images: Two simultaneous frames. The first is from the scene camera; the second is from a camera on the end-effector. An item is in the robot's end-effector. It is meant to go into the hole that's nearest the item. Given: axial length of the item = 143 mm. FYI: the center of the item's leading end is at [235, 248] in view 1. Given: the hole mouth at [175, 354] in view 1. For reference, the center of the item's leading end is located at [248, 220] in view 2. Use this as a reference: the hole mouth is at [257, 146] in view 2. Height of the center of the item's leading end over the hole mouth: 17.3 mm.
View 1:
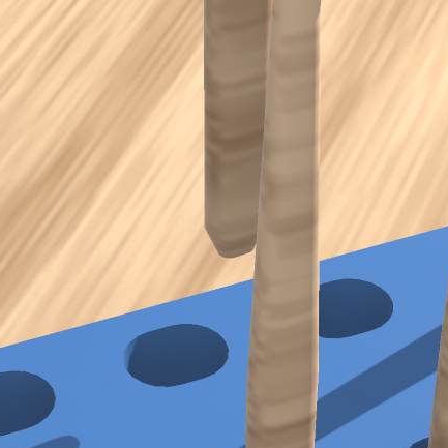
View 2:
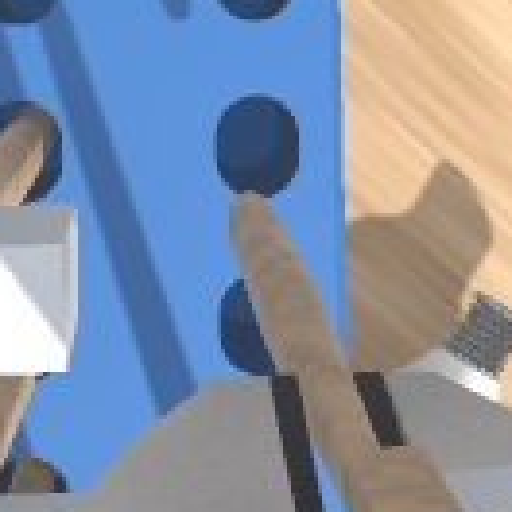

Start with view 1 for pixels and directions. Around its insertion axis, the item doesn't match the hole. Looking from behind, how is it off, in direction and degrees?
Counter-clockwise by 4°
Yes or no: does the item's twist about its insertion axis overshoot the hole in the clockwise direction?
No
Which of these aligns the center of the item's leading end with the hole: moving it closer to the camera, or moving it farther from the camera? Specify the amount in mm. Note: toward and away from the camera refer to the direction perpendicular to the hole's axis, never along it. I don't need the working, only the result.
Closer, 0.5 mm
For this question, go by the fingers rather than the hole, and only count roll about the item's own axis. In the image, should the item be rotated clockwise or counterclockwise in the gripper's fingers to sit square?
clockwise
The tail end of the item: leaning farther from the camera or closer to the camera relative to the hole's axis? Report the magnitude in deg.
0 degrees
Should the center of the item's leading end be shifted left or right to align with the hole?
Left
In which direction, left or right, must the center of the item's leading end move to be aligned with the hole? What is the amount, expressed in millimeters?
Left, 7.7 mm
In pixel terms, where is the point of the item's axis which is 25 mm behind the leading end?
[237, 76]
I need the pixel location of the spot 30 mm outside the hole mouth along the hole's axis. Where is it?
[172, 167]
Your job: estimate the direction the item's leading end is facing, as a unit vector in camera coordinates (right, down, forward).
[0.04, 0.74, 0.67]
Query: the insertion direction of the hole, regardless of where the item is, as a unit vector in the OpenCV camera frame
[0.04, 0.74, 0.67]
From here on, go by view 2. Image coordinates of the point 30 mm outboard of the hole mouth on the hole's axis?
[275, 173]
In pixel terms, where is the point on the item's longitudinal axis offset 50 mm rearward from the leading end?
[283, 299]
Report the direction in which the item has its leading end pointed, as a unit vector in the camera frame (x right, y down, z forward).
[-0.02, 0.01, 1.00]
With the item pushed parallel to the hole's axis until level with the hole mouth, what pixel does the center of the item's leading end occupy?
[240, 201]
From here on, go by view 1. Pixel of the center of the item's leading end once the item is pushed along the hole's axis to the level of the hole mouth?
[234, 351]
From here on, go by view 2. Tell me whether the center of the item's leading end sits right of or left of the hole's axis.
Left
